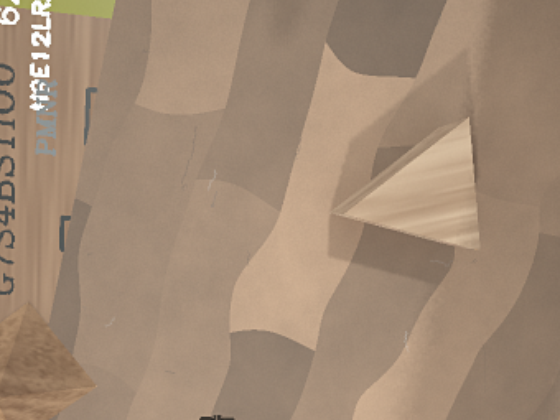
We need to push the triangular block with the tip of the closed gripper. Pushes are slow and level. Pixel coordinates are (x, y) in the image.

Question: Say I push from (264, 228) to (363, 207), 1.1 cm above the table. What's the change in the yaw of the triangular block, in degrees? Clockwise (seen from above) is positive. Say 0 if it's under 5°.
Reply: 0
